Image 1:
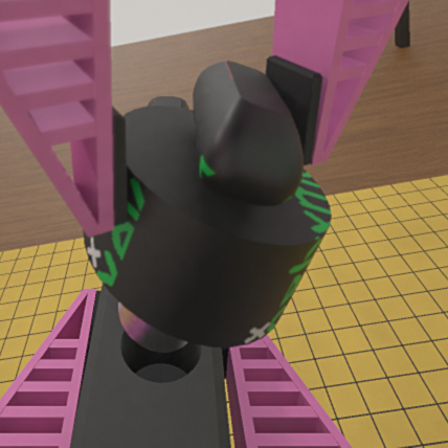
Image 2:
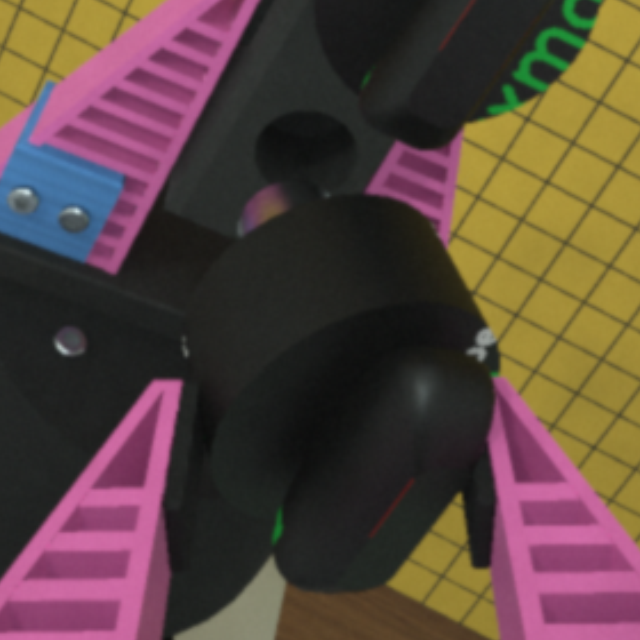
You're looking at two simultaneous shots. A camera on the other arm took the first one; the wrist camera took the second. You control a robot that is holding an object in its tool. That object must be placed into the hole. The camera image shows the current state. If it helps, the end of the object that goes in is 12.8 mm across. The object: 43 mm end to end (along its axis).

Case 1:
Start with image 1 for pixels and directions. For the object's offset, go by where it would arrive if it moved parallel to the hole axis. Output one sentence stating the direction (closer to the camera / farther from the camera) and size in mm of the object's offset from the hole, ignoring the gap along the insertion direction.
The object is 3.5 mm closer to the camera.

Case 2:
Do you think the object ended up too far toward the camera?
Yes

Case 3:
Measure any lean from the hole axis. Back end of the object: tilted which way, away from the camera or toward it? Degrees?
Away from the camera, 2°

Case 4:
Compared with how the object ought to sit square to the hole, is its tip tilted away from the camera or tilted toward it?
Toward it

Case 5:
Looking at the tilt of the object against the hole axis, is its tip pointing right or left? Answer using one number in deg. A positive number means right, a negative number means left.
-19

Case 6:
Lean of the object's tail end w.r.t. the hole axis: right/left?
Right

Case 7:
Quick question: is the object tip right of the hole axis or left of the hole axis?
Left

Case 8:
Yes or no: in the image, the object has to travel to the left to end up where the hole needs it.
No
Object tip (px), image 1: [154, 318]
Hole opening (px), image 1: [161, 342]
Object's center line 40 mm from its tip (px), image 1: [246, 103]
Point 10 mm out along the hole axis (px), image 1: [161, 299]
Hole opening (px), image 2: [305, 154]
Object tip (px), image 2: [284, 214]
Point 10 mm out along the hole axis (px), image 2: [304, 200]
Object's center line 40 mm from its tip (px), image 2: [392, 501]
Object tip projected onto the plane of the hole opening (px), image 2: [287, 169]
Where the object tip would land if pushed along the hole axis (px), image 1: [154, 361]

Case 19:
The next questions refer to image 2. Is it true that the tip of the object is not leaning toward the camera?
No

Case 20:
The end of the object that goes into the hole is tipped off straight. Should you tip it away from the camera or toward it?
away
